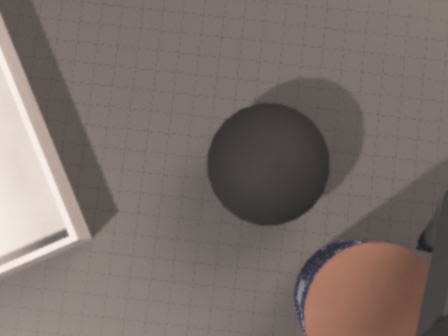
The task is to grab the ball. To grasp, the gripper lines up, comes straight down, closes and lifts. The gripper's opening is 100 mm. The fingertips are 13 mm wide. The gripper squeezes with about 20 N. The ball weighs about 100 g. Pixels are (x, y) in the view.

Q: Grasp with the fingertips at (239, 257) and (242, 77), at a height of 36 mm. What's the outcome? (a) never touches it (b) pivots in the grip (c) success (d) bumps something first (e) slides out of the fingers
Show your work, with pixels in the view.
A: Way in: clear.
The fingers overlap it by 30 mm from their tips.
Width at the pads: 64 mm
Once gripped, the pads press on it about 20° from head-on.
Weight: about 100 g
Center of mass: (268, 164), 15 mm horizontally from the middle of where it's gripped
The pads can hold that.
Answer: c
